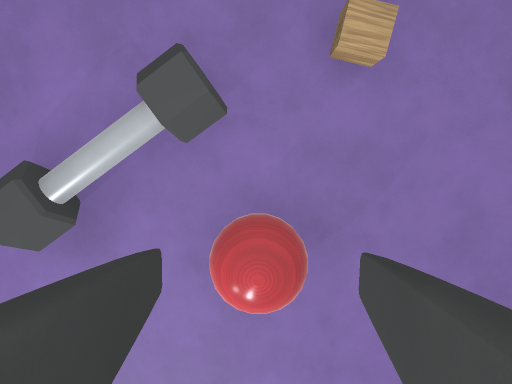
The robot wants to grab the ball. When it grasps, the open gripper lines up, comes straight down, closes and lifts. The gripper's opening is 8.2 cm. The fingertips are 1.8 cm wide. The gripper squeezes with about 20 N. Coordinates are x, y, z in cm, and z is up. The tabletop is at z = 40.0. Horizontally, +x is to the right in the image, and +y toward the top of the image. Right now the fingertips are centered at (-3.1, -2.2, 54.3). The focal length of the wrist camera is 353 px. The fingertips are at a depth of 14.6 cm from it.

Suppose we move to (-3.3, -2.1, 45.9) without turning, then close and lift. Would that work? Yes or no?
No
